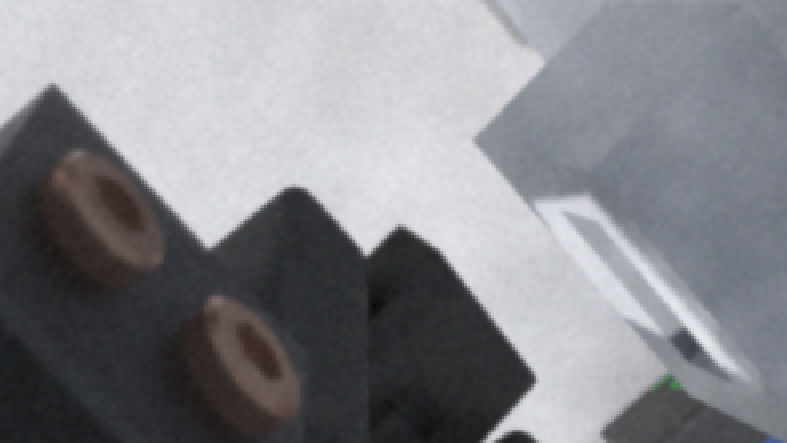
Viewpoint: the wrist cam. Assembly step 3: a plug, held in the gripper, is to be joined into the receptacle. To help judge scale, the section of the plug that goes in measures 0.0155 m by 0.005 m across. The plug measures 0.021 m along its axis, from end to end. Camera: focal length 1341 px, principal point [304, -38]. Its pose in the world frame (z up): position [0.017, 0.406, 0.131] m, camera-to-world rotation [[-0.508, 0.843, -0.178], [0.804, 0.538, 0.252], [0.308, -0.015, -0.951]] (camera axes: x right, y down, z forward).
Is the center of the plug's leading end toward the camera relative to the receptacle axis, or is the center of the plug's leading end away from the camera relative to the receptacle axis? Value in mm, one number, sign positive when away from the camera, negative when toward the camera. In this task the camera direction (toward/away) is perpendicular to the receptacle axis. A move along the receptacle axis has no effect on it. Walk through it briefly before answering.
Leading end at [471, 301], receptacle at [645, 295]
Gap along the axis ≈ 8.7 mm
Pushed straight in, it lands at [550, 215]
Its miss has a component of 4.8 px away from the camera
Scale that way ≈ 3.28 px/mm
Offset = 4.8 / 3.28 = 1.5 mm
=> 1.5
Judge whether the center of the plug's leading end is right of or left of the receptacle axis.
Left
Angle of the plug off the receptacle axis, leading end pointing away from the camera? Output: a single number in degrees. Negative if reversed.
0
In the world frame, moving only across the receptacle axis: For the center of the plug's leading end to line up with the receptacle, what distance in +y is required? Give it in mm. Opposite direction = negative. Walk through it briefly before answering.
Move right ≈ 8.5 mm, along [0.23, 0.84, 0.49]
Move away from the camera ≈ -1.5 mm, along [0.13, 0.47, -0.87]
y: 8.5 × 0.84 + -1.5 × 0.47 = 6.4 mm
=> 6.4
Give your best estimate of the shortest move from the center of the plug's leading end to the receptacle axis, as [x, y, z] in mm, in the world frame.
[1.8, 6.5, 5.4]
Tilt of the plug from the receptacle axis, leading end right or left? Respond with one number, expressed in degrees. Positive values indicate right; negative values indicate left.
0
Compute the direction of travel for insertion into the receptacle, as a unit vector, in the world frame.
[-0.96, 0.27, 0.00]
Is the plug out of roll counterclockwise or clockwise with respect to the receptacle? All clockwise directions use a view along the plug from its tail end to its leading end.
Clockwise
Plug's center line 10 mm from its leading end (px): [375, 405]
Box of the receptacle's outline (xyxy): [557, 208, 735, 385]
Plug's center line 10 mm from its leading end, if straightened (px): [375, 405]
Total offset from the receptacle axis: 8.7 mm
